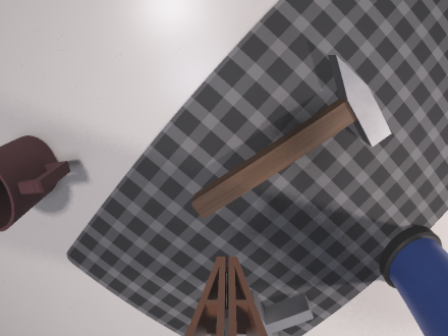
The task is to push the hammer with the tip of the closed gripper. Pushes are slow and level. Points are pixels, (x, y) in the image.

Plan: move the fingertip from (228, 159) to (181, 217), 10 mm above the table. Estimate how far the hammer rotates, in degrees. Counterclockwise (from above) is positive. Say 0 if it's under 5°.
0
